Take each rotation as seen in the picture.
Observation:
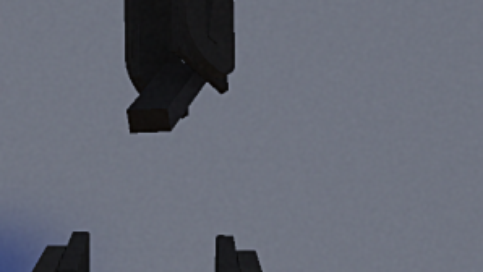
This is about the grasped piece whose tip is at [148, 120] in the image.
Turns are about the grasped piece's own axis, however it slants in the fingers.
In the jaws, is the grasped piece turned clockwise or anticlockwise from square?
Clockwise
